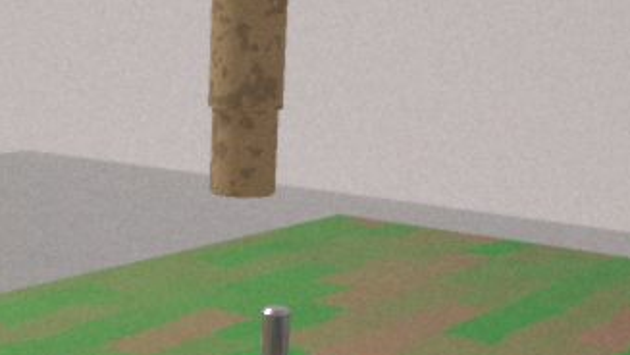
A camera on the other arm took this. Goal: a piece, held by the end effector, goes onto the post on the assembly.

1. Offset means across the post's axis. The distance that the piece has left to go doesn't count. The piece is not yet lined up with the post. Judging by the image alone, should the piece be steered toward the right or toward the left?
Toward the right
